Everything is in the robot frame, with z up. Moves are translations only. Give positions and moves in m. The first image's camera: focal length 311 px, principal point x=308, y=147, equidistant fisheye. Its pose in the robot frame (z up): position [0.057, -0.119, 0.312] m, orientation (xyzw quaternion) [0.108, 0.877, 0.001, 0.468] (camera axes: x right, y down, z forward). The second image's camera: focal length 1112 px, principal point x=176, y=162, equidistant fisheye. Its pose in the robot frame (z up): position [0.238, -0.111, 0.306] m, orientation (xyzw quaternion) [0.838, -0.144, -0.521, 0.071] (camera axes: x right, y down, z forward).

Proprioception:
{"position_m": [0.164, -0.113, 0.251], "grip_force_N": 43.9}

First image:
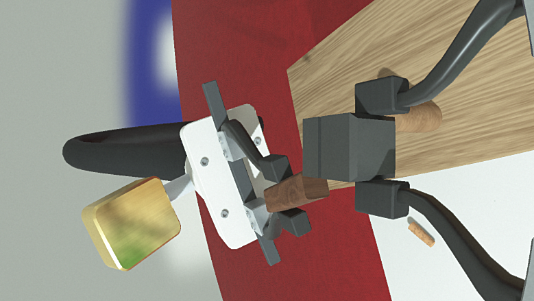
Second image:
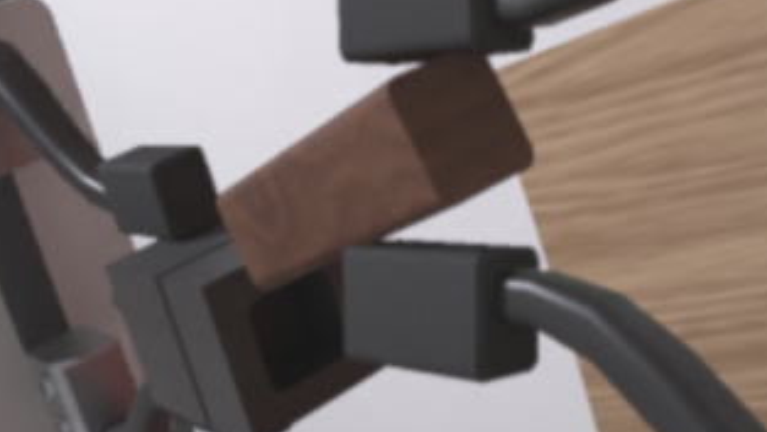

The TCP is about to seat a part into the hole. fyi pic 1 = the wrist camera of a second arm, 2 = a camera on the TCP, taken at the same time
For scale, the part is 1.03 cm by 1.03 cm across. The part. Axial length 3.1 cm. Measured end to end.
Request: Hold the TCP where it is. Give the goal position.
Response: [0.164, -0.113, 0.251]
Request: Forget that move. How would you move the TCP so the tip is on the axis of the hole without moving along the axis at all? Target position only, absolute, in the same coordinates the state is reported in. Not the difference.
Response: [0.162, -0.125, 0.249]
